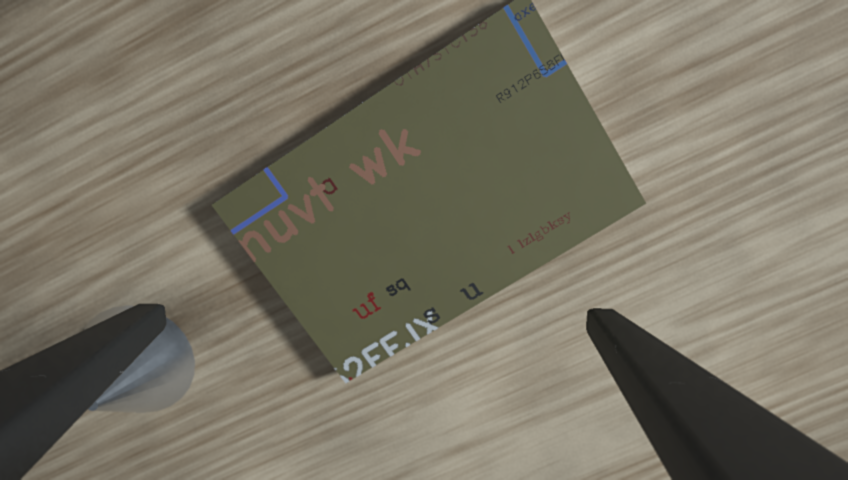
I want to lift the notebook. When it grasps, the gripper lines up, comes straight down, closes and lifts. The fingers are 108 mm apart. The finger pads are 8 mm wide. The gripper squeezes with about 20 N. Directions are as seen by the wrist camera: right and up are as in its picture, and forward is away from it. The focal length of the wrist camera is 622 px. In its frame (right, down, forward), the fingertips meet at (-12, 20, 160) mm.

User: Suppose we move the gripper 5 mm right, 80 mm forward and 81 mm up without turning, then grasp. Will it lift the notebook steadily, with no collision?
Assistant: No.

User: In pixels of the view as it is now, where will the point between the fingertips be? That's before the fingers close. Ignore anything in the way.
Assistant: (404, 81)
